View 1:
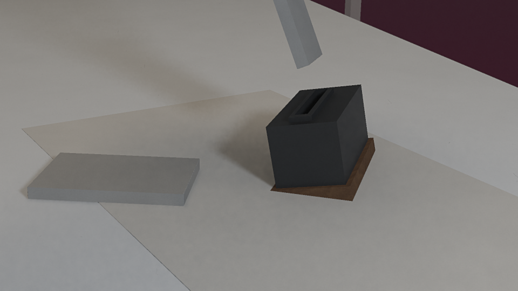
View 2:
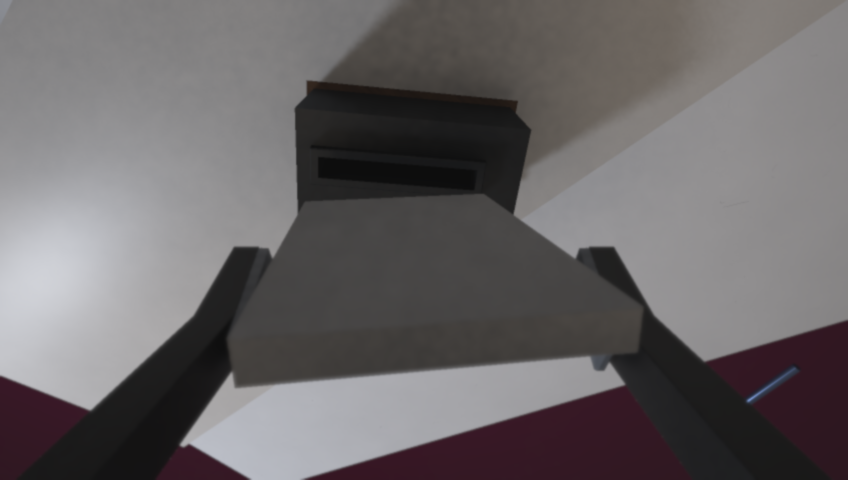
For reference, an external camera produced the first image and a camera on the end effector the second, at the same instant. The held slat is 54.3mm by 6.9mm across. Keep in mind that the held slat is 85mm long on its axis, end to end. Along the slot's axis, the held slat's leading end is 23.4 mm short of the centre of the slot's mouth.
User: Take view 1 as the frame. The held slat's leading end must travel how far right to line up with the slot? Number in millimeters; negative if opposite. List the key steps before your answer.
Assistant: Tip at (310, 61), slot at (311, 101)
Gap along the axis ≈ 23.4 mm
Pushed straight in, it lands at (316, 100)
Its miss has a component of 4.5 px right
Scale that way ≈ 1.72 px/mm
Offset = 4.5 / 1.72 = 2.6 mm
Answer: -2.6
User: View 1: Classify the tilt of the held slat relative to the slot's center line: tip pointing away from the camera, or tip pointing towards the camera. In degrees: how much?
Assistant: Towards, 7°
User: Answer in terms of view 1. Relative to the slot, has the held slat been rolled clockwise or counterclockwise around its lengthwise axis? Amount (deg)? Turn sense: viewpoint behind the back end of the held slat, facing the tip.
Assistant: Counterclockwise, 6°
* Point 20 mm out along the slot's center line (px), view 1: (306, 67)
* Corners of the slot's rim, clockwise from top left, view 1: (315, 89), (327, 88), (307, 113), (294, 115)
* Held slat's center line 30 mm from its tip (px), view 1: (293, 11)
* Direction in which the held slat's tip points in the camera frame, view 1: [0.34, 0.93, 0.14]
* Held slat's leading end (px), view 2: (396, 208)
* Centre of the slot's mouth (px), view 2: (398, 174)
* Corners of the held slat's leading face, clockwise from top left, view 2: (305, 201), (483, 193), (483, 215), (307, 223)
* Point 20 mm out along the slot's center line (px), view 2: (397, 196)
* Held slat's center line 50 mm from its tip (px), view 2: (415, 260)
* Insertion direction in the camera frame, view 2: [-0.04, -0.47, 0.88]
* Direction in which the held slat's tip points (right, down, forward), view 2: [-0.13, -0.28, 0.95]
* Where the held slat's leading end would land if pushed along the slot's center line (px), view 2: (397, 181)
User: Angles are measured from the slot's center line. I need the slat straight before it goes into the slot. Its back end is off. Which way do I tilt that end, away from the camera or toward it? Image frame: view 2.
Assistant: Away from the camera.
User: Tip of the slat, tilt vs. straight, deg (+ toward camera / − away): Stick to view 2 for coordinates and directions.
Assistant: -12°
